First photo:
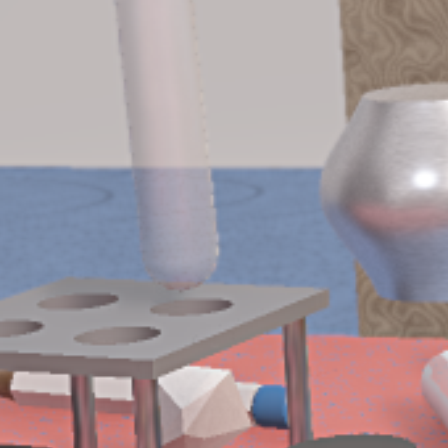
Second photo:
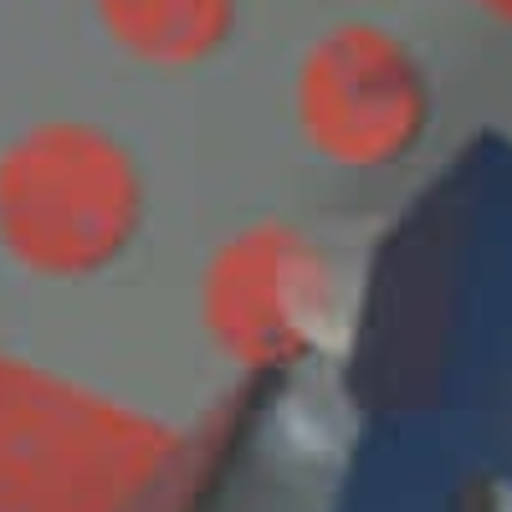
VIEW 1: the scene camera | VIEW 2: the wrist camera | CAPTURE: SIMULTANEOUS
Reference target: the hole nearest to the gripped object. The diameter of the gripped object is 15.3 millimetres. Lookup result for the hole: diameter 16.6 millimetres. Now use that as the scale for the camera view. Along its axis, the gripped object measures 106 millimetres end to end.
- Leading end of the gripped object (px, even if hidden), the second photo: (325, 281)
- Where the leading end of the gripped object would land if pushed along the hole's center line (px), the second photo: (316, 280)
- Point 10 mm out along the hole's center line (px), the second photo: (302, 303)
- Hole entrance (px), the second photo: (273, 297)
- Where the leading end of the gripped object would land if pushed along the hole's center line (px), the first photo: (184, 302)
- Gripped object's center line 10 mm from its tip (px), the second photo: (352, 284)

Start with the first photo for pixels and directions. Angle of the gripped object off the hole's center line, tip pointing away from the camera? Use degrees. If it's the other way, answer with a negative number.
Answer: 2.7

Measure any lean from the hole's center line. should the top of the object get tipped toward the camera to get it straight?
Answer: no
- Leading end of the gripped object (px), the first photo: (184, 288)

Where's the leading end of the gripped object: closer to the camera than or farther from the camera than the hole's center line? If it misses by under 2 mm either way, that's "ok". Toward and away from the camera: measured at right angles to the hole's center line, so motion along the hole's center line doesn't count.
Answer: Farther

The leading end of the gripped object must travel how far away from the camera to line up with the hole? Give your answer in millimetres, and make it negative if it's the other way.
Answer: -5.7
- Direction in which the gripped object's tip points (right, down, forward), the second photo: [-0.43, 0.01, 0.90]
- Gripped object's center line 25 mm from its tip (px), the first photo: (171, 166)

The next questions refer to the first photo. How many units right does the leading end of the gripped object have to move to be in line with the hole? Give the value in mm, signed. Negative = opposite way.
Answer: 1.2
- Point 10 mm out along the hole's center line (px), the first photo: (188, 257)
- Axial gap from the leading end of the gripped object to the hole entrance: 2.7 mm

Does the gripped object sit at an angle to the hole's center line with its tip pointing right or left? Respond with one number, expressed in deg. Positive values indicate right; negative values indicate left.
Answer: 2.1
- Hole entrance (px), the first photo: (191, 307)

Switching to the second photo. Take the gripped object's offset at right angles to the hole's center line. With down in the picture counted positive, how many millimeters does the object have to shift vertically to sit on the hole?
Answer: 2.9 mm
